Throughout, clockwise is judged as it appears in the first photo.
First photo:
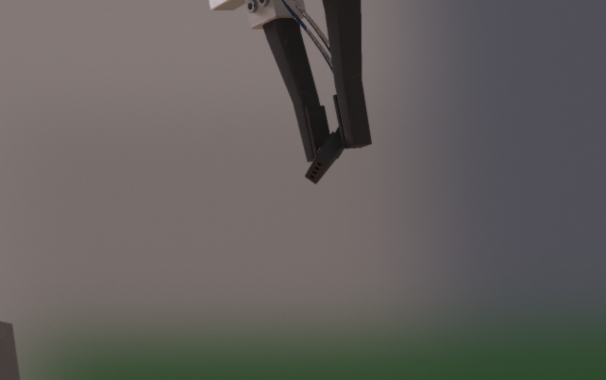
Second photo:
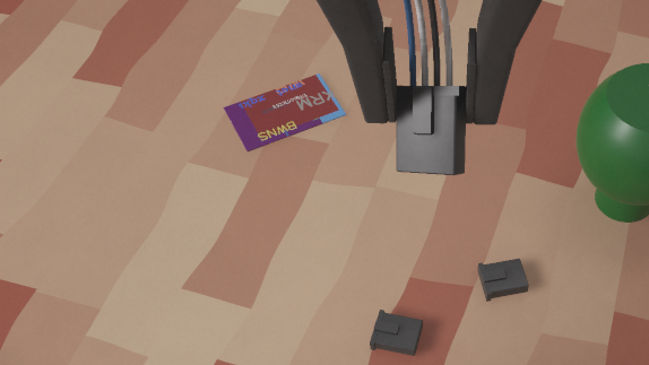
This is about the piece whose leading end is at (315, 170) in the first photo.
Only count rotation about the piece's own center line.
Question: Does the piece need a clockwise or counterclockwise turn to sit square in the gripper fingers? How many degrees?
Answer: Clockwise, 26°
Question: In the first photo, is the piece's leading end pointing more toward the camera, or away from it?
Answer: Toward
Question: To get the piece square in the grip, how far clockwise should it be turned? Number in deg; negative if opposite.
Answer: 26
